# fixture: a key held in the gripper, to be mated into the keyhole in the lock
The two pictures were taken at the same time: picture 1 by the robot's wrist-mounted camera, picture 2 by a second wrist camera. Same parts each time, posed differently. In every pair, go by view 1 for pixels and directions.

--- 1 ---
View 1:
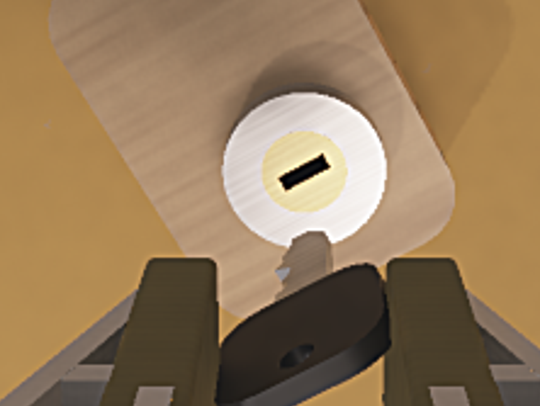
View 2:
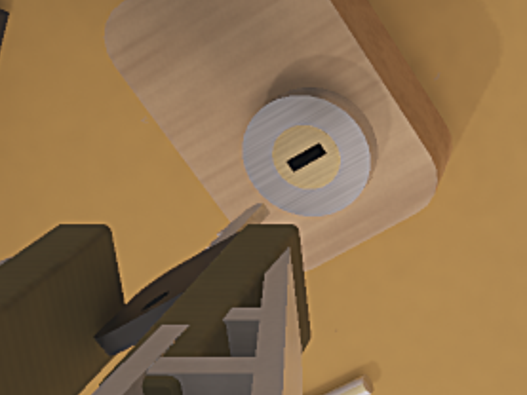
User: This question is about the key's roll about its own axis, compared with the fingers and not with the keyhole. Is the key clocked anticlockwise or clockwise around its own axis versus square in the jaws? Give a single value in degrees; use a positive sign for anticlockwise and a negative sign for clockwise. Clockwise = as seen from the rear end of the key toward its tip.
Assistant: 29.1
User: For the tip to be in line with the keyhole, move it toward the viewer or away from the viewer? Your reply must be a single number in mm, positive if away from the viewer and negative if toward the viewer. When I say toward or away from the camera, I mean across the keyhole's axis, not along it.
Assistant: 0
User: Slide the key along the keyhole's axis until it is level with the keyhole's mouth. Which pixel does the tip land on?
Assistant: (302, 173)
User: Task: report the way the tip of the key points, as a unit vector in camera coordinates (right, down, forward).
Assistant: [0.00, -0.33, 0.94]
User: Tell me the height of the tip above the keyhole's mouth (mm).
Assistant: 29 mm

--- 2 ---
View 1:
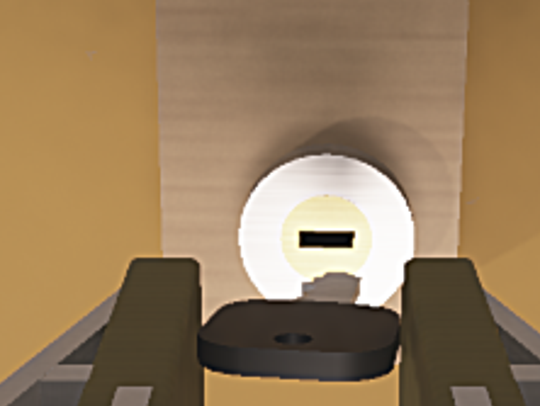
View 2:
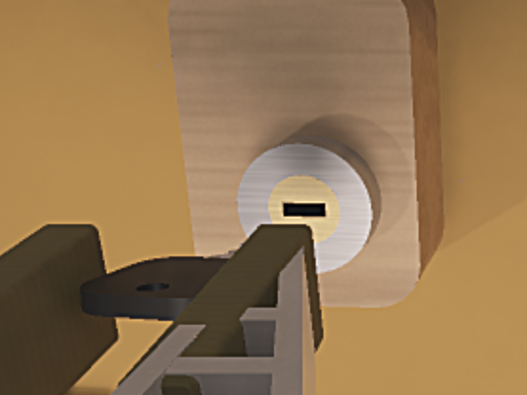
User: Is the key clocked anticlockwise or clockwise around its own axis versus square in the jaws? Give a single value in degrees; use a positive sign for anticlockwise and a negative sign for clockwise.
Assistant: -0.8
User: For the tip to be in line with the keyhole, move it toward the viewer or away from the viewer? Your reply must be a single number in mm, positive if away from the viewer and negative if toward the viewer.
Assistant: 0
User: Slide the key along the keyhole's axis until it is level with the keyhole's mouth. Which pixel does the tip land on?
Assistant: (338, 242)
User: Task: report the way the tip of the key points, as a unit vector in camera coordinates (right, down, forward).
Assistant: [0.16, -0.15, 0.98]
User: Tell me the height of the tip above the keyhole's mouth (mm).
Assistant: 15 mm
